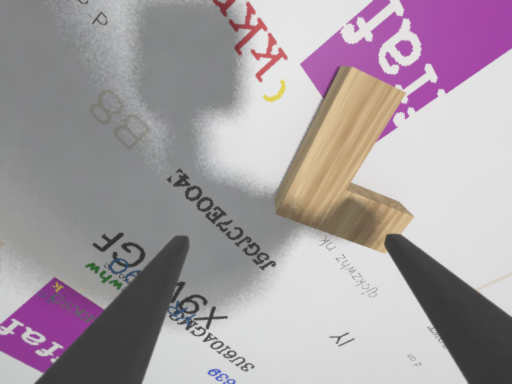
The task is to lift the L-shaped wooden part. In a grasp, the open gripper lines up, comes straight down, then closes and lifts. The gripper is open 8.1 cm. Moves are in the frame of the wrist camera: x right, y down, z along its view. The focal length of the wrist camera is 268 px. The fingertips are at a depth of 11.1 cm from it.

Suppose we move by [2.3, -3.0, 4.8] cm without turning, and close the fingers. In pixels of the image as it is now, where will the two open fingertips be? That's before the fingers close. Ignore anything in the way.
[248, 176] and [385, 174]

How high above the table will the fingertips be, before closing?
0.4 cm

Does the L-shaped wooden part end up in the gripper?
Yes
